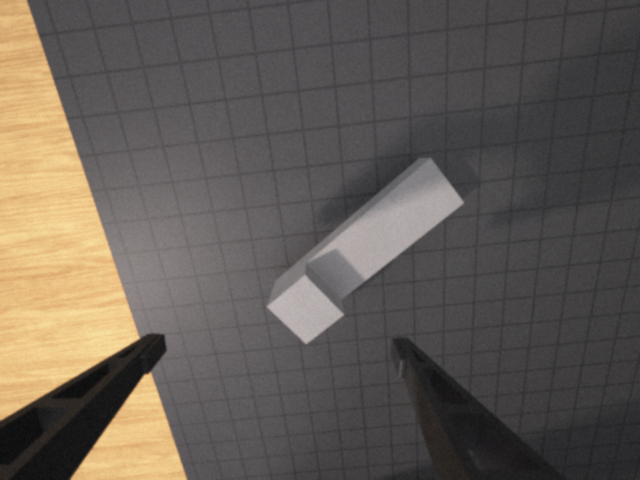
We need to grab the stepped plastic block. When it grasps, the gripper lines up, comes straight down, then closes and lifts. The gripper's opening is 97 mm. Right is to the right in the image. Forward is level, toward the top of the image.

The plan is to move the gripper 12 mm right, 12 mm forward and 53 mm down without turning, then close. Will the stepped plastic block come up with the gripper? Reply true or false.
false

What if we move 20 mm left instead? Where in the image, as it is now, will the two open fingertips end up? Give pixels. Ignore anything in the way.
(120, 342) and (345, 346)

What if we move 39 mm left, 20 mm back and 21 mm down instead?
(117, 351) and (304, 354)
